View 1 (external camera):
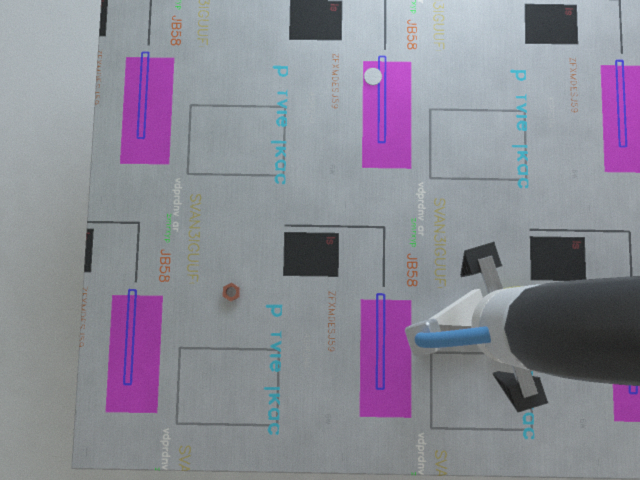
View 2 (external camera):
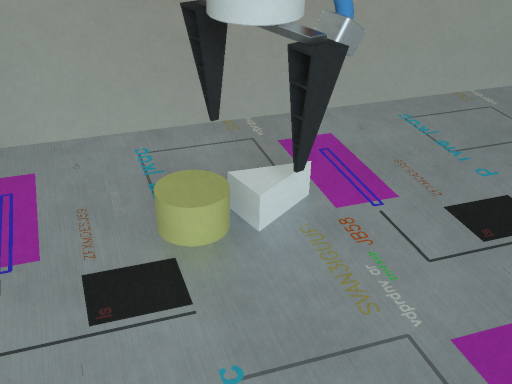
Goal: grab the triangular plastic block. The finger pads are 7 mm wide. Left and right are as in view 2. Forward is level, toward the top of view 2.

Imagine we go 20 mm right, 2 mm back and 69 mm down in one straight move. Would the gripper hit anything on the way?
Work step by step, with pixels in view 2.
Path of the gripper's tip: (253, 143) to (274, 218)
Height above the table: 58 mm to -12 mm
After 60 mm, a finger hits the table at (319, 236).
Answer: Yes
